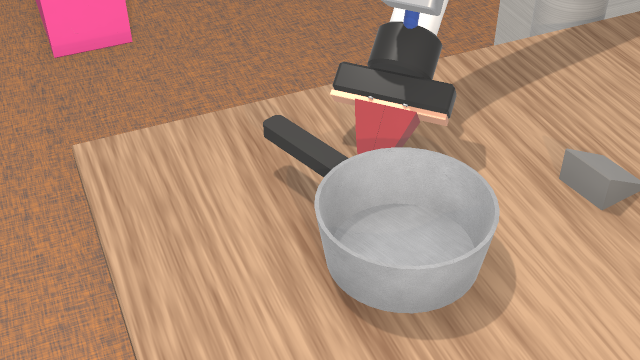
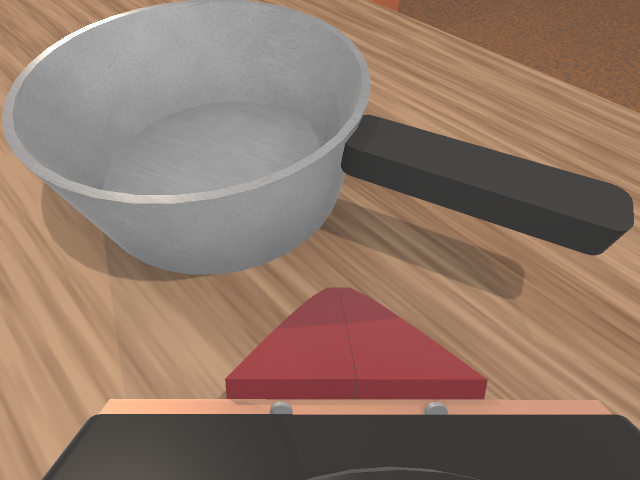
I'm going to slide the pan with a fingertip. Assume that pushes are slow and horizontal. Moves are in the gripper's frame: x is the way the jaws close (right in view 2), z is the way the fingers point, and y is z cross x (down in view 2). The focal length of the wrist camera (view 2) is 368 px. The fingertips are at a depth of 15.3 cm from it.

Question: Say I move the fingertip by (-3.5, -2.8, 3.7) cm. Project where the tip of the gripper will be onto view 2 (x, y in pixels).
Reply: (264, 212)

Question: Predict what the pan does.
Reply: It slides along with almost no turn.

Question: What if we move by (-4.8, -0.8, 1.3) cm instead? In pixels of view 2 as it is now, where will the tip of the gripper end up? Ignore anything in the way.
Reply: (227, 268)
